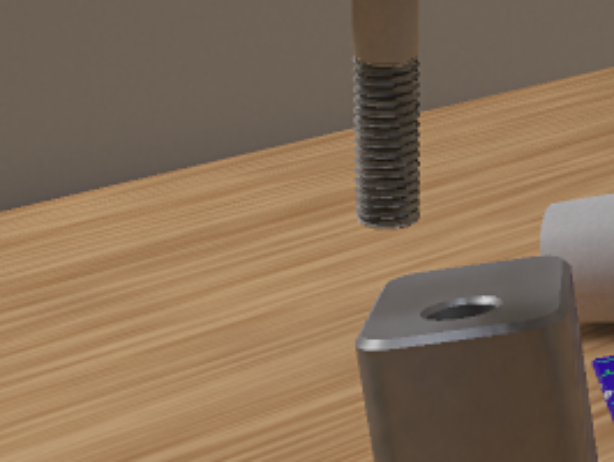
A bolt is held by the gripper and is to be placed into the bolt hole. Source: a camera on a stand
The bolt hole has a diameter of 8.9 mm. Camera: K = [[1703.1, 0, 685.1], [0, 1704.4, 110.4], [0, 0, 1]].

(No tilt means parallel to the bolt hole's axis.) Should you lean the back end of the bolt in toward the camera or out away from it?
away
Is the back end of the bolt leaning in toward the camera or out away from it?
toward
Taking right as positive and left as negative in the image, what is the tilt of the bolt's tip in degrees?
-8°
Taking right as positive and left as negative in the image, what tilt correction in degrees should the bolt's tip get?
8°
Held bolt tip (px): [388, 218]
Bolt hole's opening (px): [461, 308]
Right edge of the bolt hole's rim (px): [496, 302]
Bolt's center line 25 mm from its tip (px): [385, 21]
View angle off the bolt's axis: 68 degrees
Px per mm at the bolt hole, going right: 8.2
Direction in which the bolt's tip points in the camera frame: [-0.04, 0.95, 0.31]
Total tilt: 14 degrees
